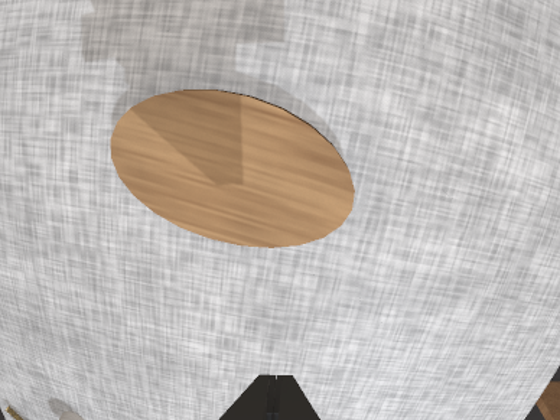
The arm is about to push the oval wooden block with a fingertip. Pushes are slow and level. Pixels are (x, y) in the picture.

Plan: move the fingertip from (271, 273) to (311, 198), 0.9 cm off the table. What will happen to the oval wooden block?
It slides, and turns counterclockwise by about 25° (seen from above).
